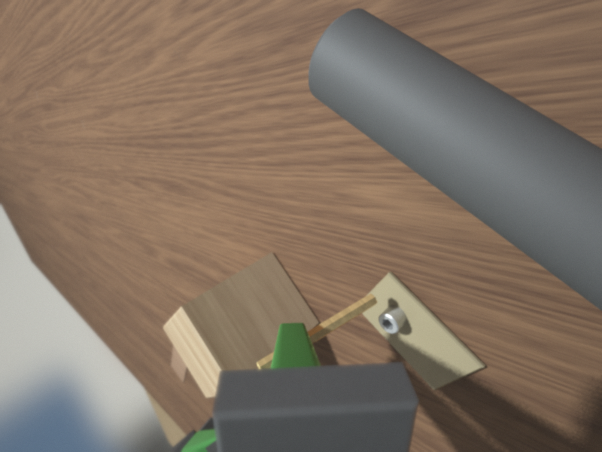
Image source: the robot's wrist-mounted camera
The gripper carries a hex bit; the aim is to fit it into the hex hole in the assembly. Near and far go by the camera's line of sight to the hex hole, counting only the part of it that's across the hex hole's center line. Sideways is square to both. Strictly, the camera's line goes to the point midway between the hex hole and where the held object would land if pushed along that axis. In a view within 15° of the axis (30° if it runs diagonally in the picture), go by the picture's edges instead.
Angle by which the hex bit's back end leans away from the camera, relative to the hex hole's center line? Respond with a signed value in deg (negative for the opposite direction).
17.0
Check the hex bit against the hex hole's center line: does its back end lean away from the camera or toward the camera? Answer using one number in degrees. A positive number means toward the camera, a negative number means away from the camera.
-17.0
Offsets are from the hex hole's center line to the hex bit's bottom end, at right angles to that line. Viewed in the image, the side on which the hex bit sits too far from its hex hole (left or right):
Left
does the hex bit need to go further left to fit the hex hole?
no
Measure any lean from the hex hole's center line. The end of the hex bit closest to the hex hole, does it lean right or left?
It leans right.
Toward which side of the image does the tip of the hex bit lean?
Right
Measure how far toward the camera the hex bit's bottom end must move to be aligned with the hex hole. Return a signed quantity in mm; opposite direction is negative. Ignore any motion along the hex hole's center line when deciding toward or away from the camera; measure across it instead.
-7
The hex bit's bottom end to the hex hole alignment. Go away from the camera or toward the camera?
away
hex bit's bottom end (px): [373, 298]
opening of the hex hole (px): [387, 324]
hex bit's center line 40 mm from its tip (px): [271, 361]
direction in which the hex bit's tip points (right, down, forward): [0.85, -0.42, 0.32]
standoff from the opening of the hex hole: 2 mm
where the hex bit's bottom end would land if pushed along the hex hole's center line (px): [377, 295]
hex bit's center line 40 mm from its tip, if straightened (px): [293, 374]
